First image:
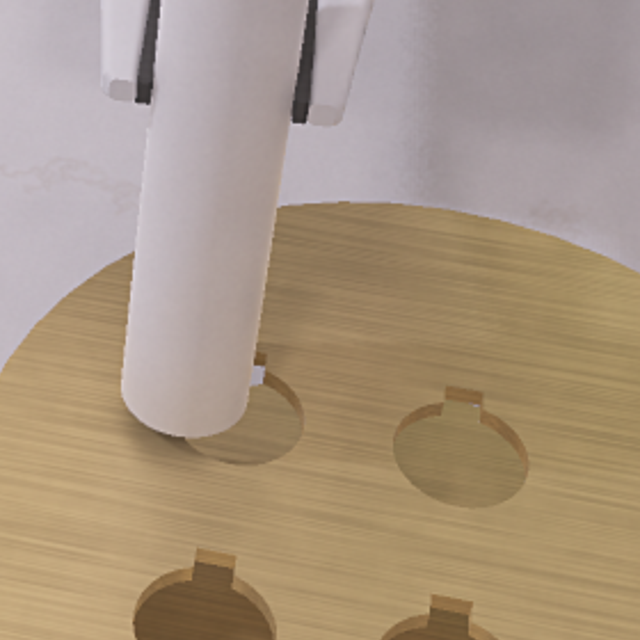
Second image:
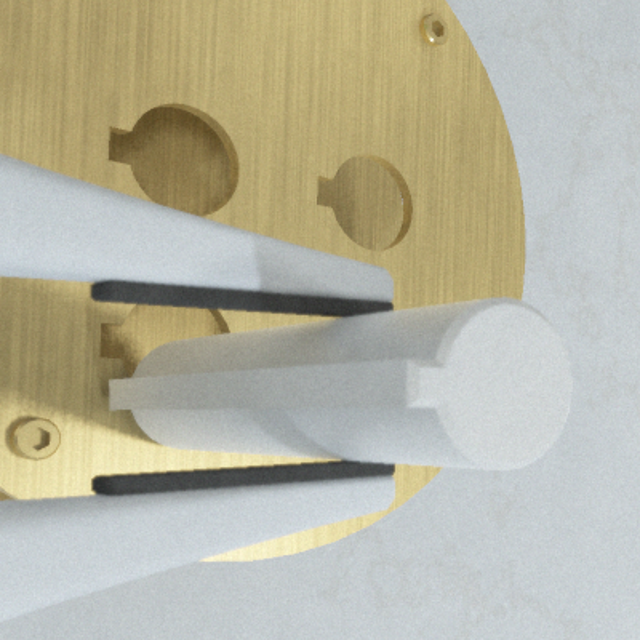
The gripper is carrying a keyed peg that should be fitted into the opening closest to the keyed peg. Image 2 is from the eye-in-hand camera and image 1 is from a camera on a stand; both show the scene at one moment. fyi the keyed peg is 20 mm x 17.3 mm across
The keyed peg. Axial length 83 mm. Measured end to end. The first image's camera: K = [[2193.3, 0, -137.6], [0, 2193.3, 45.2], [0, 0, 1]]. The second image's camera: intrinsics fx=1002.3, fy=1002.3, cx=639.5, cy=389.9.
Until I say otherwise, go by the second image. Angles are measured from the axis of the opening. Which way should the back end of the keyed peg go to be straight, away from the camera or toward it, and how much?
Away from the camera, 5 degrees.
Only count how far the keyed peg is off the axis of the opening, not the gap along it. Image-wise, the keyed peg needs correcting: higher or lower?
Higher
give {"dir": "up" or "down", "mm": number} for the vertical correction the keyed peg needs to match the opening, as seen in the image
{"dir": "up", "mm": 7.7}
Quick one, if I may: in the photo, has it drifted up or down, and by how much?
Down, 7.7 mm
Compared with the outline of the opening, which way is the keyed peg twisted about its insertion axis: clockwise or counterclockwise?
It's twisted counterclockwise.
